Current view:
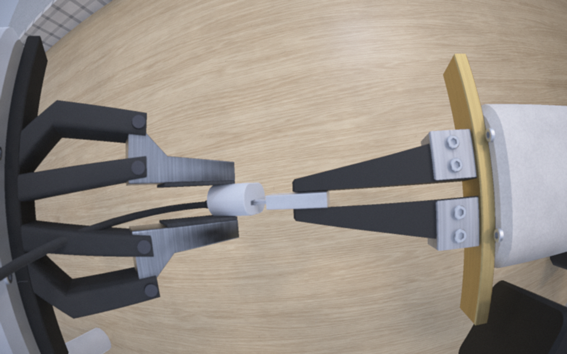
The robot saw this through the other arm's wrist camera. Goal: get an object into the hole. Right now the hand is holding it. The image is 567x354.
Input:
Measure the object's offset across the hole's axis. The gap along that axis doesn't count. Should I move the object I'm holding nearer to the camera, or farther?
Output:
I should move it nearer.
